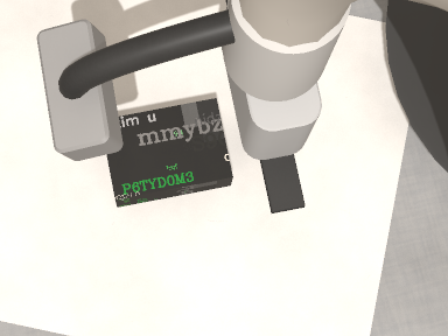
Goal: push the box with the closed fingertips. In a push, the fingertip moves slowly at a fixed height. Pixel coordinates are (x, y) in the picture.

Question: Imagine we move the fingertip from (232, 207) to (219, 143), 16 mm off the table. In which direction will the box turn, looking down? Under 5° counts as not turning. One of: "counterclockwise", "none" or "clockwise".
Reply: counterclockwise

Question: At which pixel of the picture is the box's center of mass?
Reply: (166, 153)

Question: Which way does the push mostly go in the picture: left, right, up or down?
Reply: up
